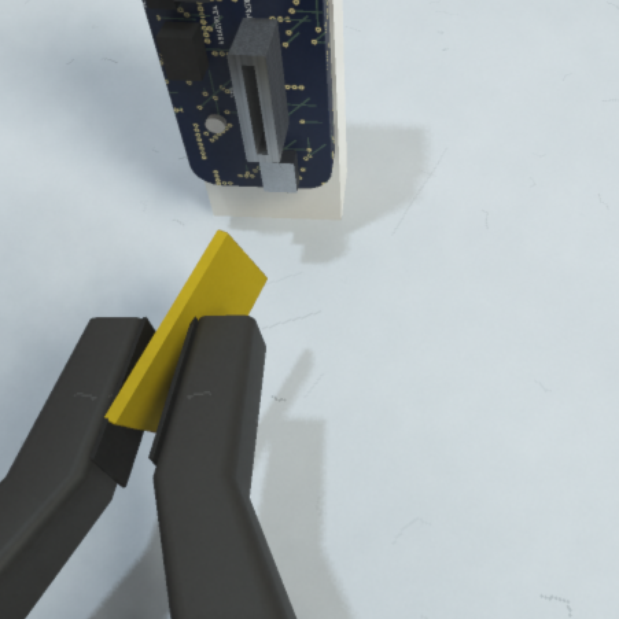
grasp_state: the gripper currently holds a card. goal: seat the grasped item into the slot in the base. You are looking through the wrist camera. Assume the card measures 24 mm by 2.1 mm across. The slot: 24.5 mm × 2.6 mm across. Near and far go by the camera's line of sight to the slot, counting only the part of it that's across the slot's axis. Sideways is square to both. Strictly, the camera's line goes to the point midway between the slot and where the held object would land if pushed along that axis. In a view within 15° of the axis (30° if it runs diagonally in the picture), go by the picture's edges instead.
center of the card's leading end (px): (245, 255)
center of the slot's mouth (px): (255, 113)
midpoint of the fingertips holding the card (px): (180, 334)
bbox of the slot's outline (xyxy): [241, 65, 268, 154]
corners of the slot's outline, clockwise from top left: (241, 65), (254, 65), (268, 154), (256, 154)
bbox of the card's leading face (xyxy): [218, 228, 268, 277]
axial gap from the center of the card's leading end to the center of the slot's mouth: 27 mm
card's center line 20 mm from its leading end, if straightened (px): (219, 355)
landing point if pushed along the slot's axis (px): (271, 155)
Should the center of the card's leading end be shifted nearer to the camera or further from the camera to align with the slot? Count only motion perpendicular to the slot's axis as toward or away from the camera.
nearer
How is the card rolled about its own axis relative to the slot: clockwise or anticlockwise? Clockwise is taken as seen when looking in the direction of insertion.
anticlockwise
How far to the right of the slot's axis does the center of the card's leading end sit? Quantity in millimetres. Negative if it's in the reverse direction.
6
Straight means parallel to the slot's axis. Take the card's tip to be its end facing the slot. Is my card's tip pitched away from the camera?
No.
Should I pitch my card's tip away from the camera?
Yes.
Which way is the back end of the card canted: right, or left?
It's canted left.
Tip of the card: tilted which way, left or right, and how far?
14.4° to the right
